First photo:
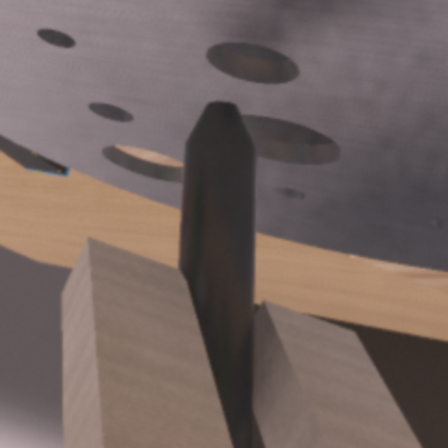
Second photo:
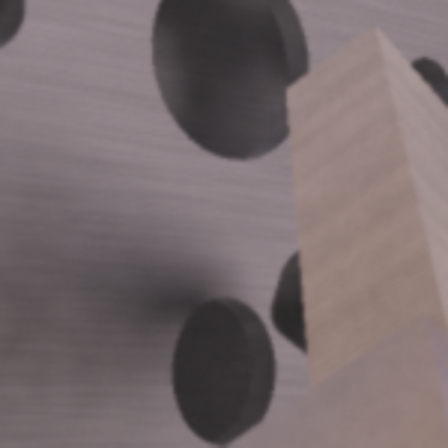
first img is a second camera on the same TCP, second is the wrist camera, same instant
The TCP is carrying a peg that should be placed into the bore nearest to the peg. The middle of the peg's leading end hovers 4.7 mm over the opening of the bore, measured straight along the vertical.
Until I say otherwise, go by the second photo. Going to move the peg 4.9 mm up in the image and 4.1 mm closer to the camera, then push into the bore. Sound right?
Not yet. That move goes the wrong way. Tilt the peg's tail end 9.0° down in the image and 8.2° farther from the camera, pivoting on its tip. Shift the peg 4.9 mm down in the image and 4.1 mm closer to the camera. Then slide it straight in.
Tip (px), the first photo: [221, 104]
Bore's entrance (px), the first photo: [251, 64]
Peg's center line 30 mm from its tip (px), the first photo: [213, 332]
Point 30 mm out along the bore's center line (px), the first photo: [204, 285]
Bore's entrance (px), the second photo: [225, 369]
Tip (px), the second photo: [288, 314]
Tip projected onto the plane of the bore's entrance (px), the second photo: [258, 314]
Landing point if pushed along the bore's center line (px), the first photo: [228, 75]
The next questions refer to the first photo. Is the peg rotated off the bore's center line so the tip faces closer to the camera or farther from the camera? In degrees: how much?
Closer, 6.8°
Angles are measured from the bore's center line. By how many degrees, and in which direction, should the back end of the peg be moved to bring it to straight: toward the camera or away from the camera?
6.8°, toward the camera
